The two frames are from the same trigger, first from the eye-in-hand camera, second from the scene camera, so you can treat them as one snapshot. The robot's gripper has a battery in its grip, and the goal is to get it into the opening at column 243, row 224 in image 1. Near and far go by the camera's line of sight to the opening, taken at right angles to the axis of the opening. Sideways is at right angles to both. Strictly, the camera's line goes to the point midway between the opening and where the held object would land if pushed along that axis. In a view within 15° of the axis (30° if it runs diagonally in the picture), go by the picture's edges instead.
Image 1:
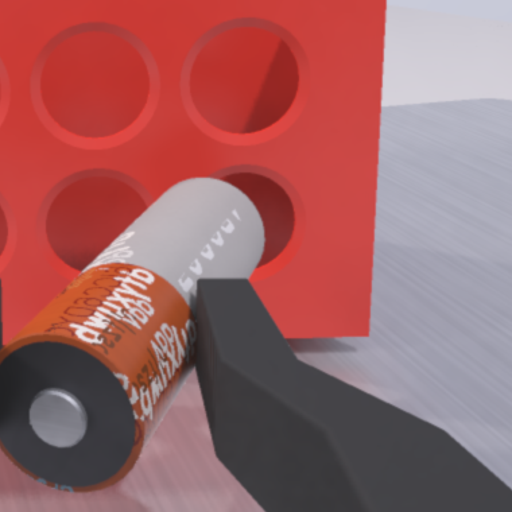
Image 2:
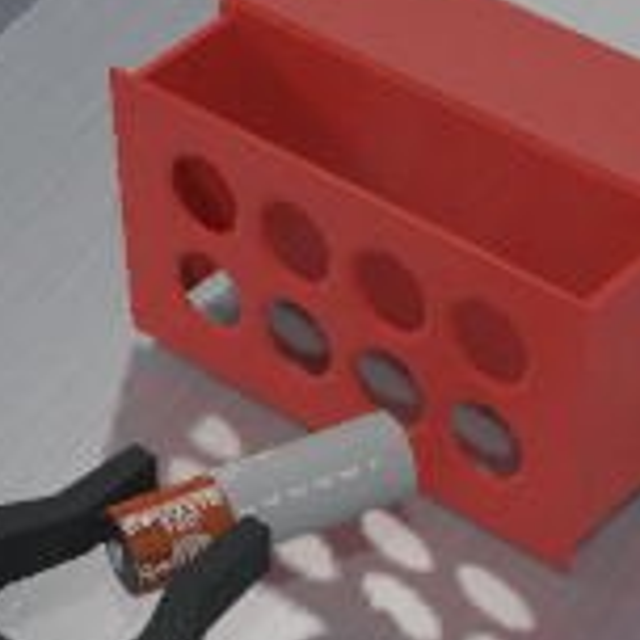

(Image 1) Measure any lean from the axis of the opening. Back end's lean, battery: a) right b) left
b

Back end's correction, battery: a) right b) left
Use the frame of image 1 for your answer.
a

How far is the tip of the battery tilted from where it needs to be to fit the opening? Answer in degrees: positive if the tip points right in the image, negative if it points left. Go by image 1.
+19°

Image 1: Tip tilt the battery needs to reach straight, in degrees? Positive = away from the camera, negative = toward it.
-9°

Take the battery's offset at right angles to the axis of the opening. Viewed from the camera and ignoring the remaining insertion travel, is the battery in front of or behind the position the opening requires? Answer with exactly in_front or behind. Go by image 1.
in_front

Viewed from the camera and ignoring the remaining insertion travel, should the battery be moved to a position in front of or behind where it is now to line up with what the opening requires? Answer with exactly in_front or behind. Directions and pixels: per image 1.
behind

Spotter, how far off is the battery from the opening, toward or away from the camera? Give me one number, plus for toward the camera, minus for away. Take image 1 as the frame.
+9.0 mm

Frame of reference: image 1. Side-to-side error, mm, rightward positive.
-6.9 mm
